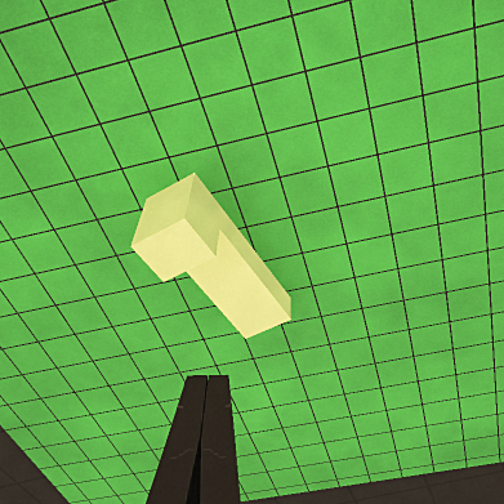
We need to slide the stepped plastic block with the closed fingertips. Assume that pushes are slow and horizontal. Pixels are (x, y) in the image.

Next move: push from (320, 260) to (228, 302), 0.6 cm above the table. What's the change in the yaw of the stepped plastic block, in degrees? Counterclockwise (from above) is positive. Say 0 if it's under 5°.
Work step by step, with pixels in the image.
In the image, it goes mostly left.
The center of mass is at (212, 256). Projected to the push's height, it's at (213, 247).
The push's line passes below the center of mass.
Pushing left, below the center of mass, turns it clockwise.
Answer: -36
